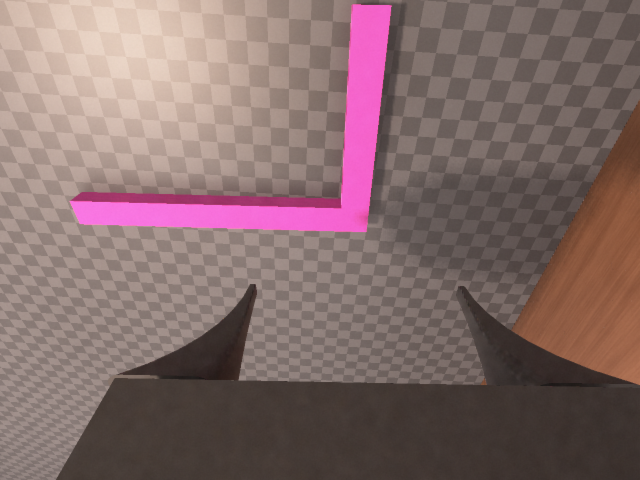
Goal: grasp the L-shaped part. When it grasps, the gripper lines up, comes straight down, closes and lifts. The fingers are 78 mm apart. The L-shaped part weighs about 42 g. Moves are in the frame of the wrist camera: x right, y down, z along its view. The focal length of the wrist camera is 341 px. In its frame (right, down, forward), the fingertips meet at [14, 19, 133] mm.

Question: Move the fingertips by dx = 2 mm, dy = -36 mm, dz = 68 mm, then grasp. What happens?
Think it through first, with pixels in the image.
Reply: Open fingertips: [281, 210] and [414, 211]
Their height above the table: 2 mm
Way in: a finger hits the L-shaped part at [278, 215].
Answer: A finger hits the L-shaped part on the way in.

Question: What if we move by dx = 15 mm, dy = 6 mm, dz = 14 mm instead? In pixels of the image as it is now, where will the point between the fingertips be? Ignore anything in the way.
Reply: [388, 297]

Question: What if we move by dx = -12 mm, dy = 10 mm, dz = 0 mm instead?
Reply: [325, 314]

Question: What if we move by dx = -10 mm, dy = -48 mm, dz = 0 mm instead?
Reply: [329, 166]

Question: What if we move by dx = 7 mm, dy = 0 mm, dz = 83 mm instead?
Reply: [353, 270]

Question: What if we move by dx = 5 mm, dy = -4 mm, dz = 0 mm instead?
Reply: [369, 279]

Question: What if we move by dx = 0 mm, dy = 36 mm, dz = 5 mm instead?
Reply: [354, 376]

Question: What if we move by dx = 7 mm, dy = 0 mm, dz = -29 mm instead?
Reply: [389, 302]

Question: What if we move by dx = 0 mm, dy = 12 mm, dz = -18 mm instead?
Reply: [361, 331]
